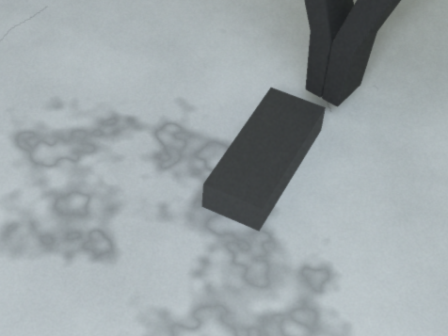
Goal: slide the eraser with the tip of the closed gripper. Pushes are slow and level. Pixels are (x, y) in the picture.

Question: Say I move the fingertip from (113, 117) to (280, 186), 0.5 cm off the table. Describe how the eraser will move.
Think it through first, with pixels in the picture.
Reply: In the picture, it goes mostly right.
The center of mass is at (265, 155).
The push's line passes below the center of mass.
Pushing right, below the center of mass, turns it counterclockwise.
Answer: It slides, and turns counterclockwise by about 45° (seen from above).
